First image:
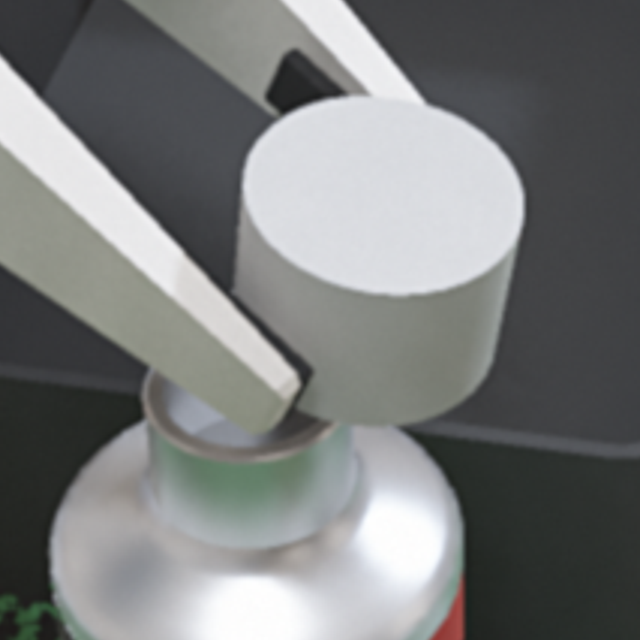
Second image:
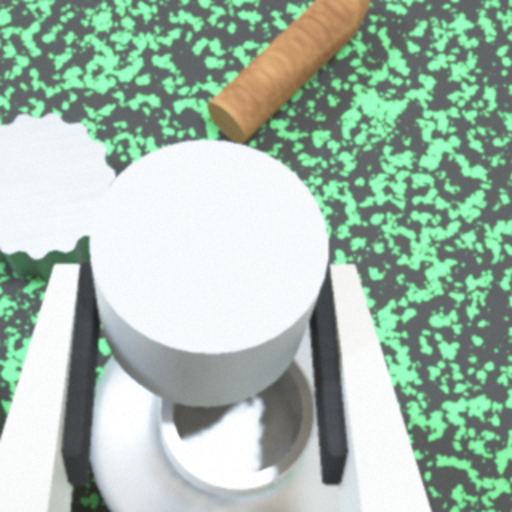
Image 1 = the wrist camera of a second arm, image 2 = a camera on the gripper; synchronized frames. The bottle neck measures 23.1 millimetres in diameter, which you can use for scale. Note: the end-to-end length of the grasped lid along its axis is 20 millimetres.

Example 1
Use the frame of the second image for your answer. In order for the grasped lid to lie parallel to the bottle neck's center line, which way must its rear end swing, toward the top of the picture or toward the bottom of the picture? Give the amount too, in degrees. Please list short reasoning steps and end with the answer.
Lower end at (203, 309)
10 mm back along its center line: (206, 277)
If it were straight, that would be at (204, 289)
The difference has a component of 12.4 px toward the top of the picture
At about 7.61 px/mm, that's 12.4 / 7.61 = 1.6 mm
Its rear end leans asin(1.6 / 10) = 9° that way, so its lower end points toward the bottom of the picture
Answer: 9° down

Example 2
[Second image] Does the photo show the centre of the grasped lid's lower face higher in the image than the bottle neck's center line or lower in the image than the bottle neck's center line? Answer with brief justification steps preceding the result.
Lower end at (203, 309), bottle neck at (237, 410)
Gap along the axis ≈ 11.2 mm
Pushed straight on, it lands at (202, 328)
Its miss has a component of 81.9 px toward the top of the picture
Scale that way ≈ 6.75 px/mm
Offset = 81.9 / 6.75 = 12.1 mm
Answer: Higher

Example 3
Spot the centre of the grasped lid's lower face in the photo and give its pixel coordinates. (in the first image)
(363, 327)

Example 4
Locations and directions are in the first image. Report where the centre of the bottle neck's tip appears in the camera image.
(248, 387)

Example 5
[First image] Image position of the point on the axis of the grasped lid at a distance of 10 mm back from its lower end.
(373, 261)

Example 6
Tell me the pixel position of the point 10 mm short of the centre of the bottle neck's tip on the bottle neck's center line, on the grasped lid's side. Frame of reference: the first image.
(244, 317)

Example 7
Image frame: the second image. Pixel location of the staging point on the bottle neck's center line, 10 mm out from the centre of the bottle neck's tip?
(241, 399)

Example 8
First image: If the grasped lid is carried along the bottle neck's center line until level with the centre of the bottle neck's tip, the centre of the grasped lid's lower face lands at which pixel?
(365, 406)

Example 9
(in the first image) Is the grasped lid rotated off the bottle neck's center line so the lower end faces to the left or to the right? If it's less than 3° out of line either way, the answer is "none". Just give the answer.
Left

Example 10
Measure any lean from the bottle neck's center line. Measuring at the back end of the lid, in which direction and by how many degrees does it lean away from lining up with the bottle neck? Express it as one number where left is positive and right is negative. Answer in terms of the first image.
-6°
